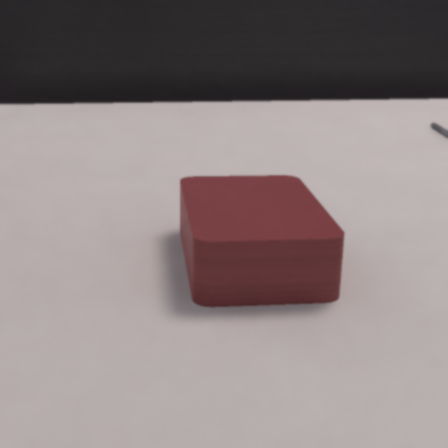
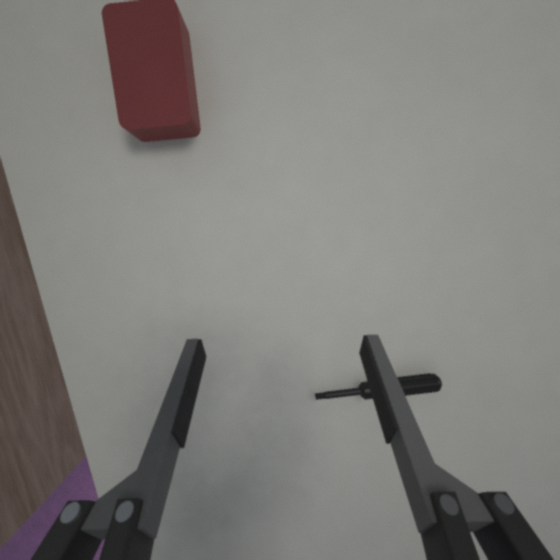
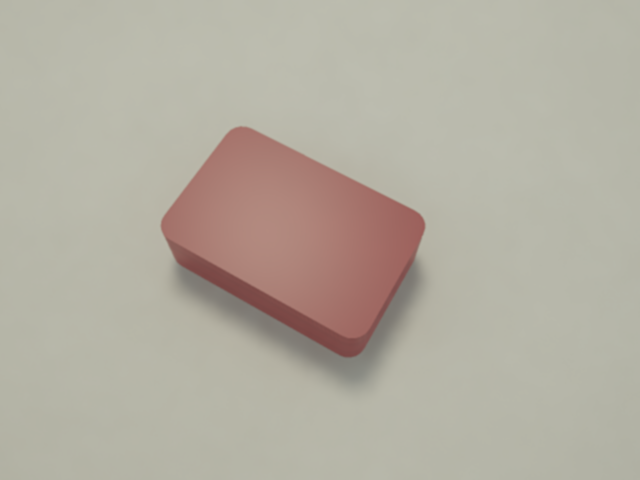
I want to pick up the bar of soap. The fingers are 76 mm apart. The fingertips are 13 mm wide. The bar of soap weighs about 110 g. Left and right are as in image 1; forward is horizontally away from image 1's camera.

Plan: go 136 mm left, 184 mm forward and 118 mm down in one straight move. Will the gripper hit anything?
Yes.
